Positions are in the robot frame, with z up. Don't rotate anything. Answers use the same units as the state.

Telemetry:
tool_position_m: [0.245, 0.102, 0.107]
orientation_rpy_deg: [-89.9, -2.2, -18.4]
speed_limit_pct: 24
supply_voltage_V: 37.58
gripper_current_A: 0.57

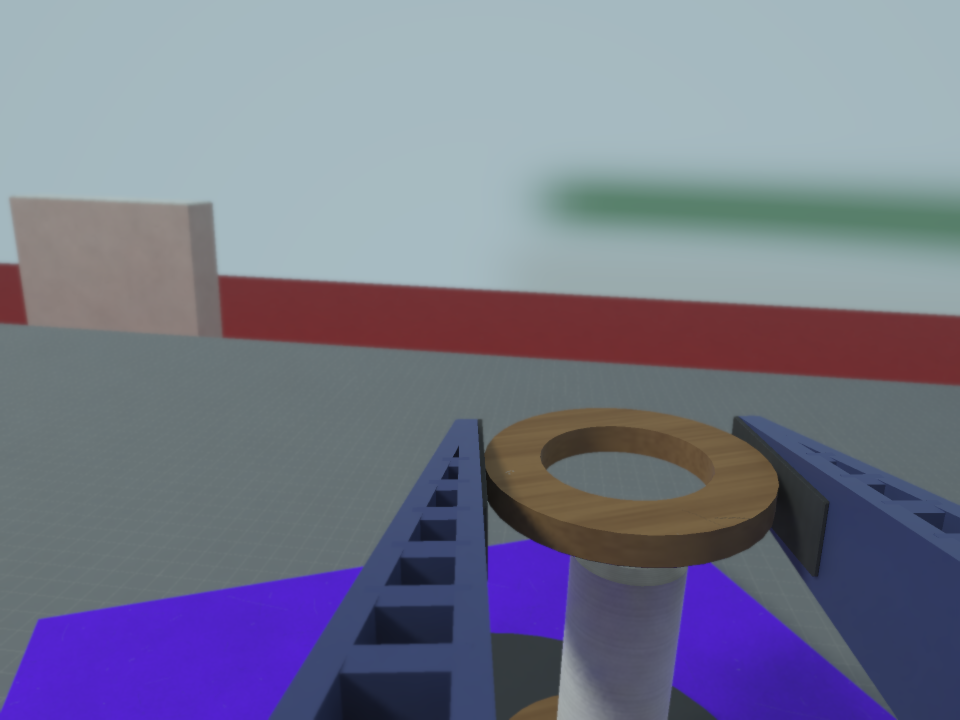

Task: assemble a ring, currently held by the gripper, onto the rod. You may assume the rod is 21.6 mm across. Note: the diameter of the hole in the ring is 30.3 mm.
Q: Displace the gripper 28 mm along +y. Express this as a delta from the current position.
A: [0.000, 0.028, 0.000]
